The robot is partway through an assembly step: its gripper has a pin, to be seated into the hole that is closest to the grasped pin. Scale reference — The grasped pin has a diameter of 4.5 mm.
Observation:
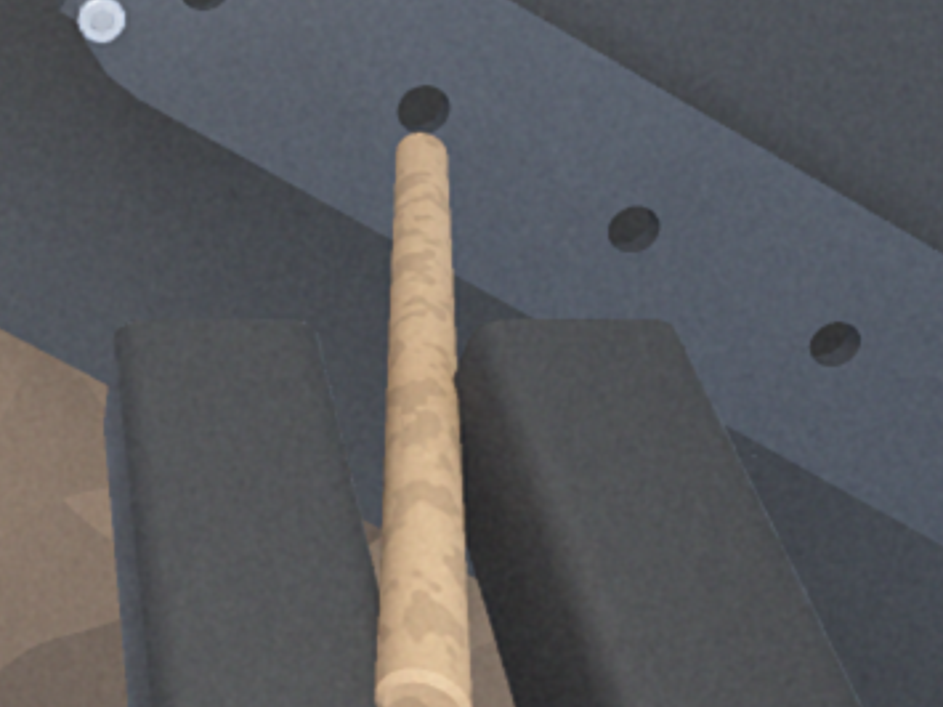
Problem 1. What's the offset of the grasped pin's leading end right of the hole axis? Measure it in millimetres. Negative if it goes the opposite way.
-3.8
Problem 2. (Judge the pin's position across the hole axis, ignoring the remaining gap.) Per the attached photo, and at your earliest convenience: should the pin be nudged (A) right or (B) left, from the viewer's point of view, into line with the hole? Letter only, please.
A
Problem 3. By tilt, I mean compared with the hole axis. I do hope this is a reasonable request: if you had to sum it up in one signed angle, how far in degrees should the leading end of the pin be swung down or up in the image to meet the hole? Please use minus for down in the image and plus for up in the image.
-3°
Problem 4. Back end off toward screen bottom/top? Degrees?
Toward screen bottom, 3°
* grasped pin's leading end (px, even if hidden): (421, 153)
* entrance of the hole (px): (423, 109)
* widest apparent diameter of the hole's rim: 54 px
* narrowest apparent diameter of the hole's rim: 48 px
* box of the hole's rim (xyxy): [397, 85, 450, 134]
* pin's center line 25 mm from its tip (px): (421, 291)
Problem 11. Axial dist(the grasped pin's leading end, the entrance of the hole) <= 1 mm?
no
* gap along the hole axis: 10.6 mm
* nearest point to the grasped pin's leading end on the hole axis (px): (462, 150)
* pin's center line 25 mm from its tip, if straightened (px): (534, 283)
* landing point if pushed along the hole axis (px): (386, 112)
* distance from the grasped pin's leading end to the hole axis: 3.8 mm
